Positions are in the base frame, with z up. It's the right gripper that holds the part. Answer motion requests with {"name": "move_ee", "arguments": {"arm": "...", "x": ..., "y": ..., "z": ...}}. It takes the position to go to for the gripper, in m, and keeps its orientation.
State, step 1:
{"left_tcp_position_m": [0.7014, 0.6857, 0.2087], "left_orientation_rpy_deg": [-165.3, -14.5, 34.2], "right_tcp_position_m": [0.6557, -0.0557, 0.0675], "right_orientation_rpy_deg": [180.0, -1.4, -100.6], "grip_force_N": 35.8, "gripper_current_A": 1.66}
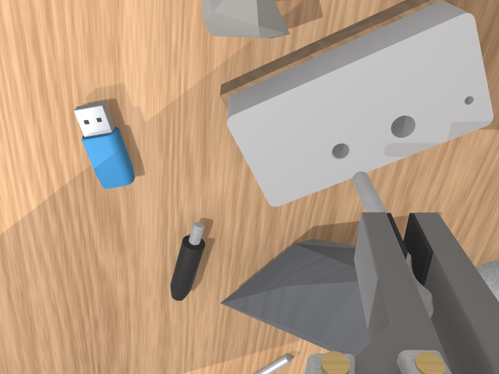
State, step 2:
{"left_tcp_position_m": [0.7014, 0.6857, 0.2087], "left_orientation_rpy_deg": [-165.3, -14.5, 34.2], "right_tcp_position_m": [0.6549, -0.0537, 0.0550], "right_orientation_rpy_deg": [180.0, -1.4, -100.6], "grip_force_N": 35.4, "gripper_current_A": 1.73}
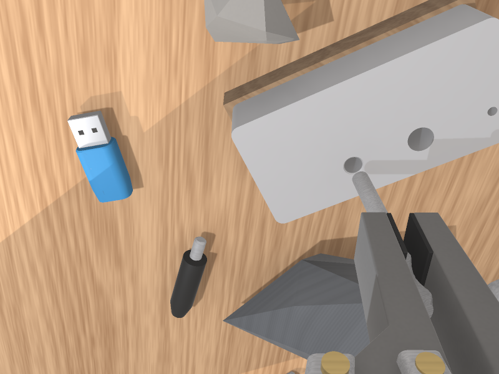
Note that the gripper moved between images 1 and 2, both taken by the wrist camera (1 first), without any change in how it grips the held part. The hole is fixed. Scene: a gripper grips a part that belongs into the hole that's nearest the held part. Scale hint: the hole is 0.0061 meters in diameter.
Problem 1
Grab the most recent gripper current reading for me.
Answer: 1.73 A
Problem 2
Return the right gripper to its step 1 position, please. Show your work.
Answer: Now at [0.6549, -0.0537, 0.0550]
Move by [0.0008, -0.0020, 0.0125]
x: 0.6549 + 0.0008 = 0.6557
y: -0.0537 - 0.0020 = -0.0557
z: 0.0550 + 0.0125 = 0.0675
Final answer: {"name": "move_ee", "arguments": {"arm": "right", "x": 0.6557, "y": -0.0557, "z": 0.0675}}
